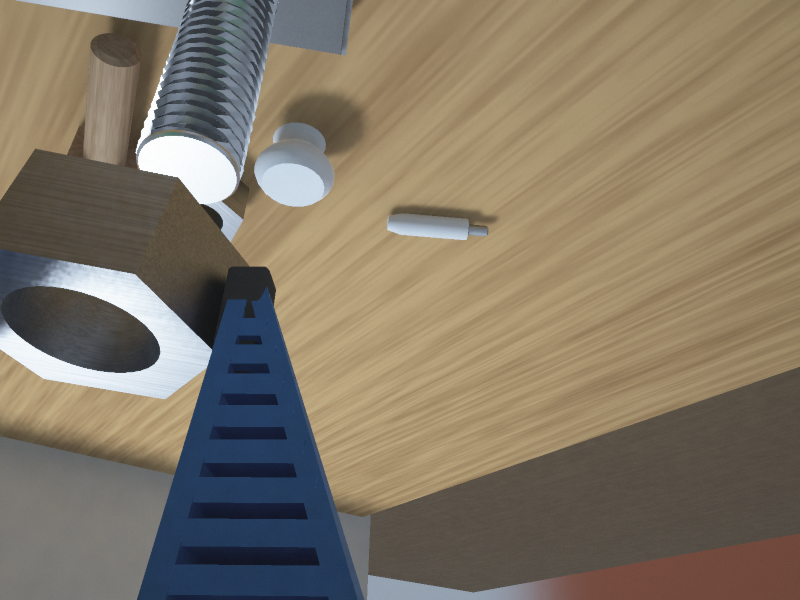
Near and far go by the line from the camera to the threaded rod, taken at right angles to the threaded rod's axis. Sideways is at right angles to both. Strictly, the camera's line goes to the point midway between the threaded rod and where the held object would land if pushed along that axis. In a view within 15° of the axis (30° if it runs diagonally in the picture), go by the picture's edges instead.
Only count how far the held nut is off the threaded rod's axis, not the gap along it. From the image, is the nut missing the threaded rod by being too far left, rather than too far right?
Yes
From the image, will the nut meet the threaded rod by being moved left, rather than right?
No
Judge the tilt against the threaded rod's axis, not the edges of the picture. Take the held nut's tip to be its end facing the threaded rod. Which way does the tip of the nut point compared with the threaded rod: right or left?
Right
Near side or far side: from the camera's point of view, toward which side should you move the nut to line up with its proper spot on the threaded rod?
Far side
